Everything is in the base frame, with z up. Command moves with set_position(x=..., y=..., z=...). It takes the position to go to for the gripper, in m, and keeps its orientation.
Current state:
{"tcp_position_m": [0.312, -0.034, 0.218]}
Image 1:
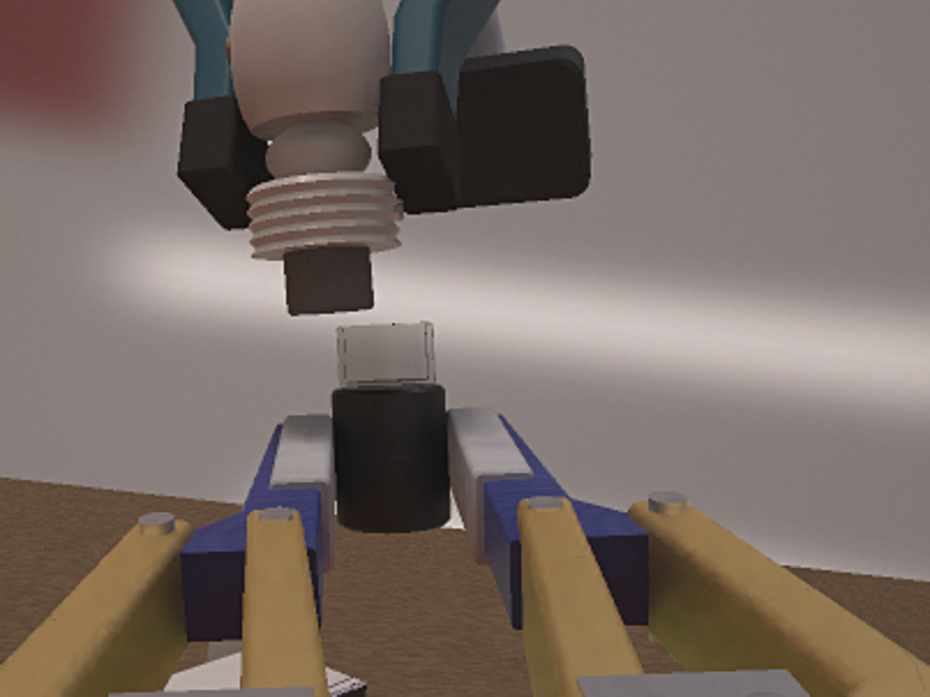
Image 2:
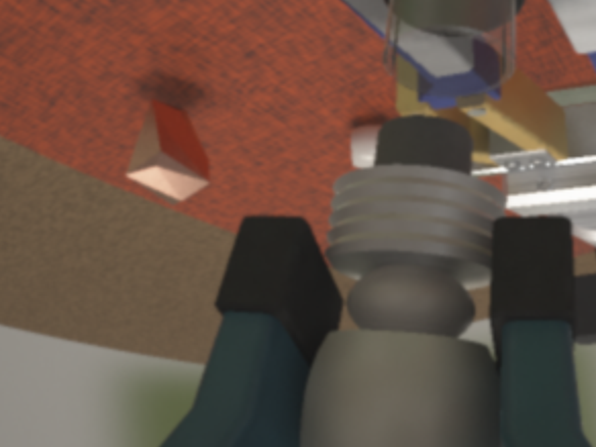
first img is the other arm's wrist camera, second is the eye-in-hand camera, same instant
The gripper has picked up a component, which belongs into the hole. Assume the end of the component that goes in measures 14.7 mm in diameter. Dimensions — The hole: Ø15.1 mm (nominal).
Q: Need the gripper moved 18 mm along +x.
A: set_position(x=0.330, y=-0.034, z=0.218)
